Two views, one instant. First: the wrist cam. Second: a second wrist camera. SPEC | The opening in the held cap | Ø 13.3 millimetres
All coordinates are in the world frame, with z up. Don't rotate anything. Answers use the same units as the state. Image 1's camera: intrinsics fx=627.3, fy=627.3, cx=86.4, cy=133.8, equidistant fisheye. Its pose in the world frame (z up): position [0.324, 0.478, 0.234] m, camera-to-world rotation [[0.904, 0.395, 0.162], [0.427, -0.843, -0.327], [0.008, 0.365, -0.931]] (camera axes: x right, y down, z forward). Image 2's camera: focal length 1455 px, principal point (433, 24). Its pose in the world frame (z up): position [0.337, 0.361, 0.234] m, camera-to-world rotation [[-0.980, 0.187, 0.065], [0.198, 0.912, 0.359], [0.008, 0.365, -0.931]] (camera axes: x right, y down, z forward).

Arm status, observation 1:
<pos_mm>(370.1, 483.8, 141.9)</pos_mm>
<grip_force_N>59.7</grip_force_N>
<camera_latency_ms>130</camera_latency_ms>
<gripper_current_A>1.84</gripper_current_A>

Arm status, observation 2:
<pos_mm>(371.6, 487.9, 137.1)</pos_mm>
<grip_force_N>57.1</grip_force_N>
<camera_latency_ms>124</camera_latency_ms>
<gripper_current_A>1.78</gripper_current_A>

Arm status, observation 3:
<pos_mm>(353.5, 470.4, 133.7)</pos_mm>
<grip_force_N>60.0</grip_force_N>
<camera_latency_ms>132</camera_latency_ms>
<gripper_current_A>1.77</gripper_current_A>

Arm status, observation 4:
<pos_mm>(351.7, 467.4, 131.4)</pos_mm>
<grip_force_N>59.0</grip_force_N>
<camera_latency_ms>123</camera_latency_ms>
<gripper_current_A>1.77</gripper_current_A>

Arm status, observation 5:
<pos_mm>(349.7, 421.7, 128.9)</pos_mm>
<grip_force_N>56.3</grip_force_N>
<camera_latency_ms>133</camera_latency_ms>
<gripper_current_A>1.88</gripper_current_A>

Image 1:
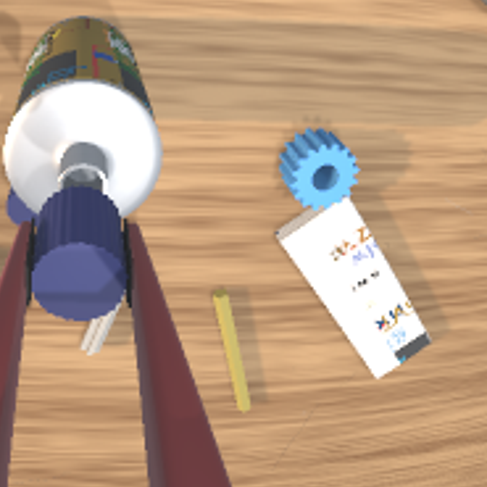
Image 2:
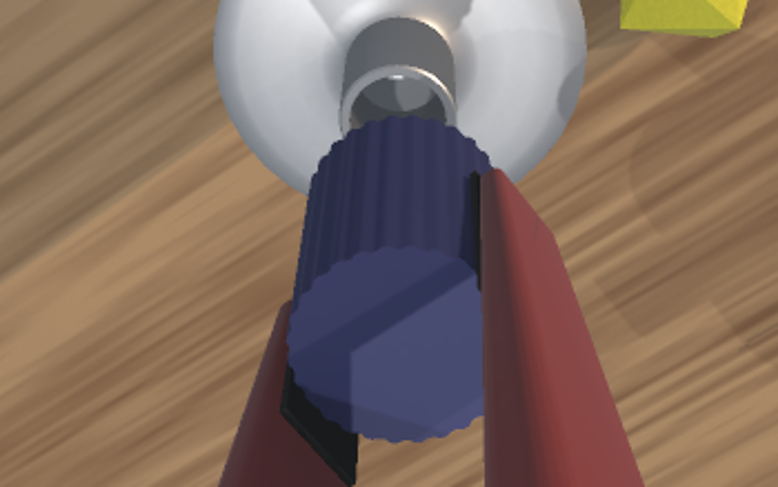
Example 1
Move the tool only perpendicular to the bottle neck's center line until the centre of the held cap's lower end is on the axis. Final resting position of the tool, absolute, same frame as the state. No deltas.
(350.7, 421.7, 128.9)
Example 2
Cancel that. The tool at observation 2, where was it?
(371.6, 487.9, 137.1)
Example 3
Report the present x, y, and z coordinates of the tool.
(349.7, 421.7, 128.9)
